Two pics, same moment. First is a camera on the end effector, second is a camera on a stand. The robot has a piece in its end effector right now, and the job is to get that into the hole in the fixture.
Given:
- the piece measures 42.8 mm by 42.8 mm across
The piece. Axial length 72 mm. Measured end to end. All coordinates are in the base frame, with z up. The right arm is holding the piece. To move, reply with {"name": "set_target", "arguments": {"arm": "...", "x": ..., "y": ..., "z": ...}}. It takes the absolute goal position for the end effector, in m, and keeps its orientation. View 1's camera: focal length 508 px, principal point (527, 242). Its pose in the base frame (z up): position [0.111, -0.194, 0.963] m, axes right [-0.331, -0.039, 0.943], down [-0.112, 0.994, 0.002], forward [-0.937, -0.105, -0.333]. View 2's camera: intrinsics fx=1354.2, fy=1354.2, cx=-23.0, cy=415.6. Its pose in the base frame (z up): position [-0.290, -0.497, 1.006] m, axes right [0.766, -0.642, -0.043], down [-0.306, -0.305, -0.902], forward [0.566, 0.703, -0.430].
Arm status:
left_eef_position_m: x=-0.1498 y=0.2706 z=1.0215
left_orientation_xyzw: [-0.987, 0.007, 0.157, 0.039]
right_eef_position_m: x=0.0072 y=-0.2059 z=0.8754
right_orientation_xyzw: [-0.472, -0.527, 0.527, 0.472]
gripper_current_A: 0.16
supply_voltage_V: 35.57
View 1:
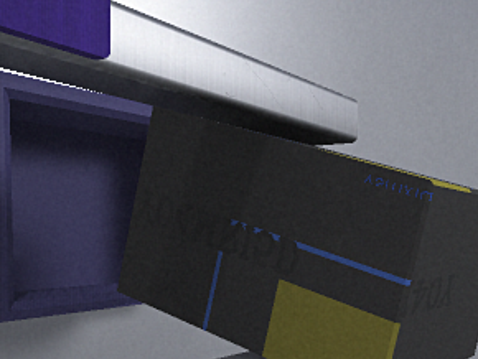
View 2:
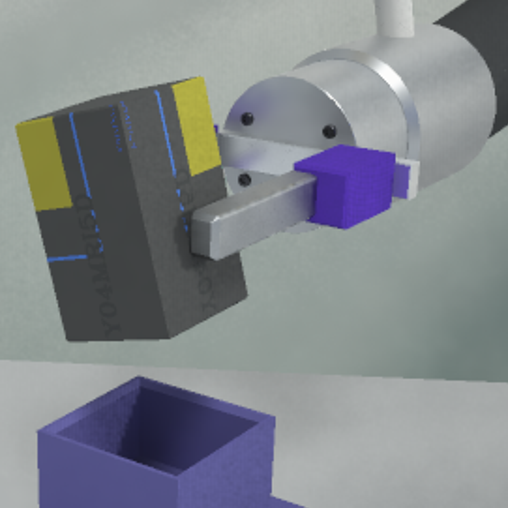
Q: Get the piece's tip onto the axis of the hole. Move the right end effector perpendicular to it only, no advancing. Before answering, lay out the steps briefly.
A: Now at x=0.0072 y=-0.2059 z=0.8754
Move by x=-0.0008 y=-0.0010 z=0.0000
x: 0.0072 - 0.0008 = 0.0064
y: -0.2059 - 0.0010 = -0.2069
z: 0.8754 + 0.0000 = 0.8754
Final answer: {"name": "set_target", "arguments": {"arm": "right", "x": 0.0064, "y": -0.2069, "z": 0.8754}}
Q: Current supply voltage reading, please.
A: 35.57 V
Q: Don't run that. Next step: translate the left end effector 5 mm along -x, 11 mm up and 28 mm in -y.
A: {"name": "set_target", "arguments": {"arm": "left", "x": -0.1548, "y": 0.2426, "z": 1.0325}}
